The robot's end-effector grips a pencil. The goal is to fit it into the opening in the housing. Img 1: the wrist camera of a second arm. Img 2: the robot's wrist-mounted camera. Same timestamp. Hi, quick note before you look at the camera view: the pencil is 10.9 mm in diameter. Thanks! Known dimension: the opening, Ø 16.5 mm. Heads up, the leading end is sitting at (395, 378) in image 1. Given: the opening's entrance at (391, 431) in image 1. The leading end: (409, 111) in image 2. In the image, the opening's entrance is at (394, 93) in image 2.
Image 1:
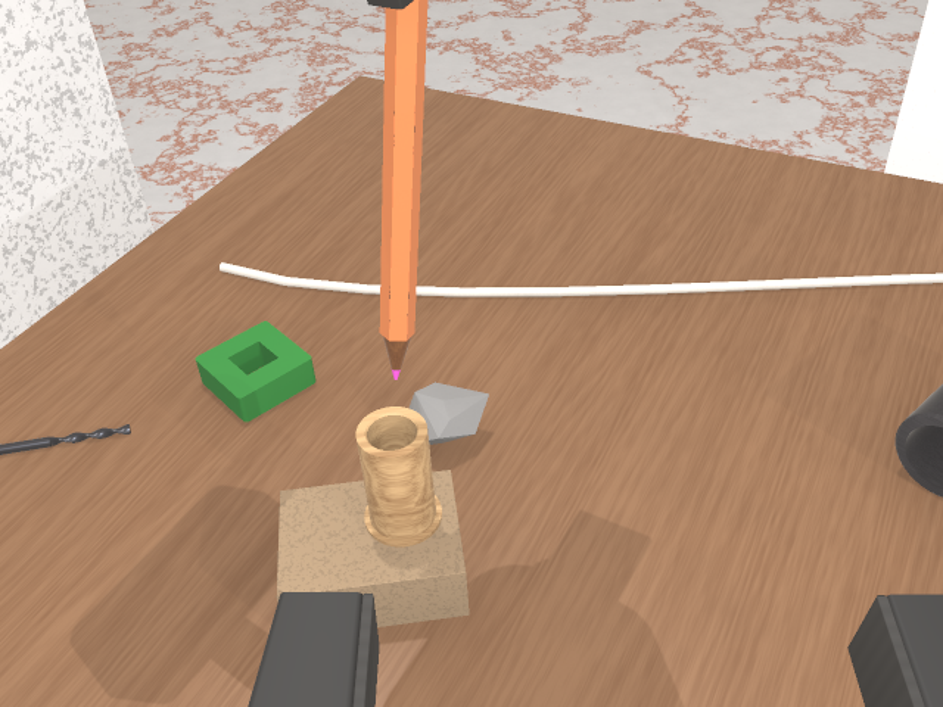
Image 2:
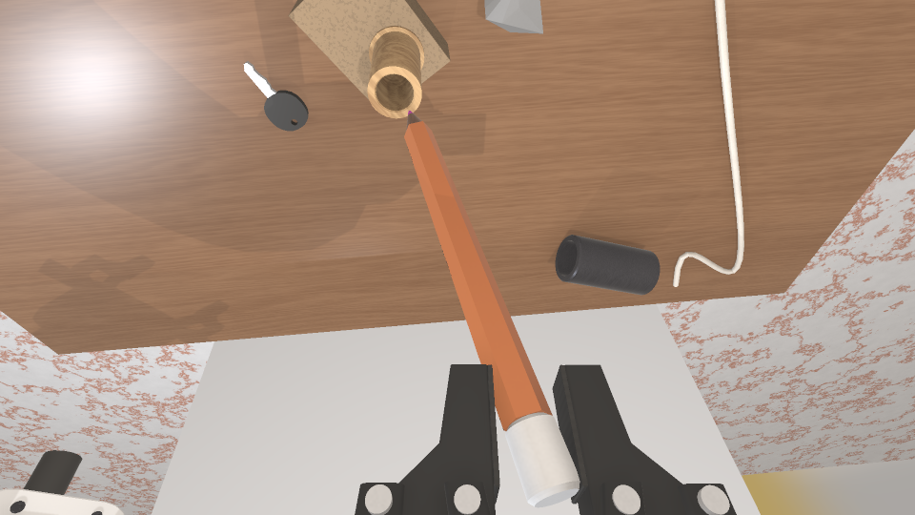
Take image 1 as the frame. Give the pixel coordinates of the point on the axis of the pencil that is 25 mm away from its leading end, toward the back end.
(397, 310)

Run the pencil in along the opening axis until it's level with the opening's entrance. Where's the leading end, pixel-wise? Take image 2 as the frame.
(409, 92)

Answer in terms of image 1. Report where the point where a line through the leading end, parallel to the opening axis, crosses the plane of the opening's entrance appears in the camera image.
(401, 418)

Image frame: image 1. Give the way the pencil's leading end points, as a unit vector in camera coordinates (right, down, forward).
[-0.07, 0.85, 0.52]

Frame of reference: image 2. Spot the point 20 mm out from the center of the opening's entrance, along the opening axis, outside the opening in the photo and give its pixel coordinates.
(393, 116)

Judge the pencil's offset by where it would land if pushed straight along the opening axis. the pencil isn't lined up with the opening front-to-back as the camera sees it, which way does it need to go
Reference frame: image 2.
back, away from the camera

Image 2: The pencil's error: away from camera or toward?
Toward the camera.

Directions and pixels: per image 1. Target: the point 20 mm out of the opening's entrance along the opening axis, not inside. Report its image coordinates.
(385, 386)

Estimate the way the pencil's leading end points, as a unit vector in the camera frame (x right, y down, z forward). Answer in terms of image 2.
[-0.26, -0.71, 0.65]

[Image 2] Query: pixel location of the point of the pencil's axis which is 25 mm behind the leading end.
(422, 144)

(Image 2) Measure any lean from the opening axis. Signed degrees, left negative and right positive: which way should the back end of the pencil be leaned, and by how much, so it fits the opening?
-11°

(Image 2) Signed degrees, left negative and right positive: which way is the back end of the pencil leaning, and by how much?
+11°

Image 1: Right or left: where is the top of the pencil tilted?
right

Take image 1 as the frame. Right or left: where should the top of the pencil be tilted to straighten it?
left

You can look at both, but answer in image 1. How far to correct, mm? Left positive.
3.6 mm

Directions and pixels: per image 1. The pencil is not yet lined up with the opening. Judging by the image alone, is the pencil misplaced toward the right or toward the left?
Toward the right
